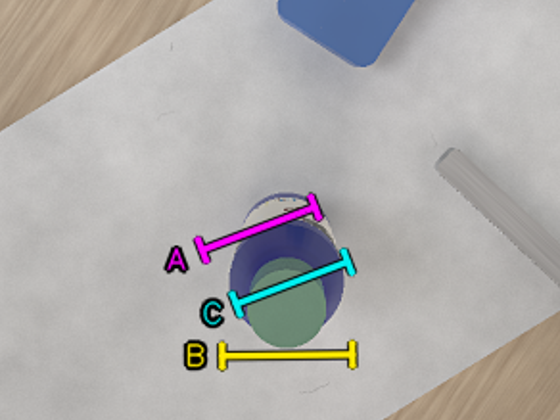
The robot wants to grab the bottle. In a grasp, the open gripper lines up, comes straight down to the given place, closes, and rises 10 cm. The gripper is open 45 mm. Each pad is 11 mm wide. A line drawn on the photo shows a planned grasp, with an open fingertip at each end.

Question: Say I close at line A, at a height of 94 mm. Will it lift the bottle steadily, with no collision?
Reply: No
